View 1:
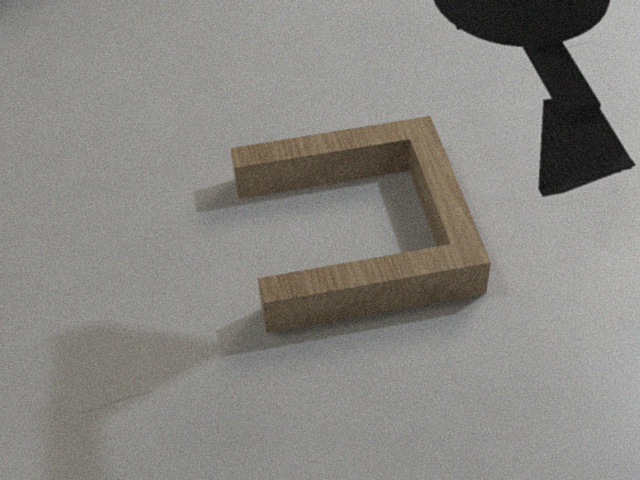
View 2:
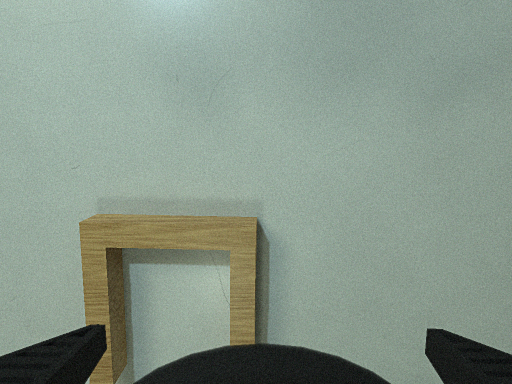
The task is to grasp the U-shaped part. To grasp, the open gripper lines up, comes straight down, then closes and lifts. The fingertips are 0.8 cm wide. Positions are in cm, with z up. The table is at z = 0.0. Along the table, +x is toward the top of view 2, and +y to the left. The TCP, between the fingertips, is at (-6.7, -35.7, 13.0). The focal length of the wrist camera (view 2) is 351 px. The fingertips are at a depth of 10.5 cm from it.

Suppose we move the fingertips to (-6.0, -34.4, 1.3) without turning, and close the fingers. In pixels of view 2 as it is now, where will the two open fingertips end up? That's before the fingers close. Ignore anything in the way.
(167, 221) and (320, 222)

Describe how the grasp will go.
A finger hits the U-shaped part on the way in.

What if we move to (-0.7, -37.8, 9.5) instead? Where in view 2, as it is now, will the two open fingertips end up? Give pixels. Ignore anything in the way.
(191, 136) and (453, 136)

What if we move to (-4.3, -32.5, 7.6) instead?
(83, 218) and (300, 219)

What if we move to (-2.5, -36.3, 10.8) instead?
(143, 189) and (425, 190)
